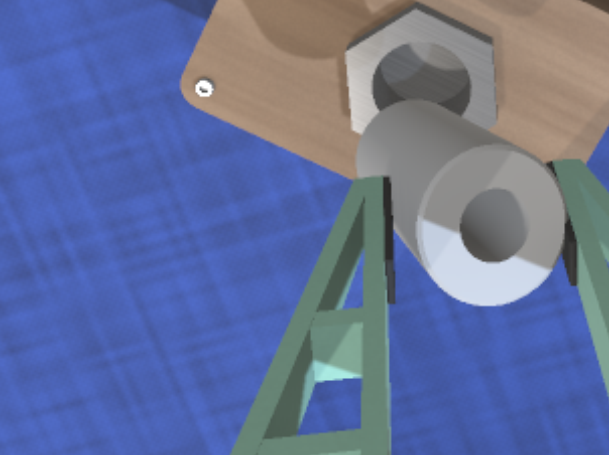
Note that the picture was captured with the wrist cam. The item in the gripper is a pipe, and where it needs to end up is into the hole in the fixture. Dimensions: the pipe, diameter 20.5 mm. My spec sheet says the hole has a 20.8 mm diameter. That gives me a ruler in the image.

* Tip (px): (413, 157)
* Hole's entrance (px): (421, 88)
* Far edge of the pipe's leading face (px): (407, 216)
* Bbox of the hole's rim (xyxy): [371, 41, 471, 133]
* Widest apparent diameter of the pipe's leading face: 119 px
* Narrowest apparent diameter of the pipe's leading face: 110 px
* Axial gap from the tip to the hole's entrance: 30.6 mm
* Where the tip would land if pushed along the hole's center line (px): (425, 85)

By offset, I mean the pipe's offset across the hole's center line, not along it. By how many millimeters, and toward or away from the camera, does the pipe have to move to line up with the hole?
0.8 mm away from the camera.

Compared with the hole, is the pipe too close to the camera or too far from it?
Too close

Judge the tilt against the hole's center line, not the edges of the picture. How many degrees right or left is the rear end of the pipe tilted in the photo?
13.3° right.

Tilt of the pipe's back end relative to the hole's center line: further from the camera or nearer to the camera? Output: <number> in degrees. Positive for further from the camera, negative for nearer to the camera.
-21.2

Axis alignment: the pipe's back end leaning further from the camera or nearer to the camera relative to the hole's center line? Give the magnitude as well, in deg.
Nearer, 21.2°
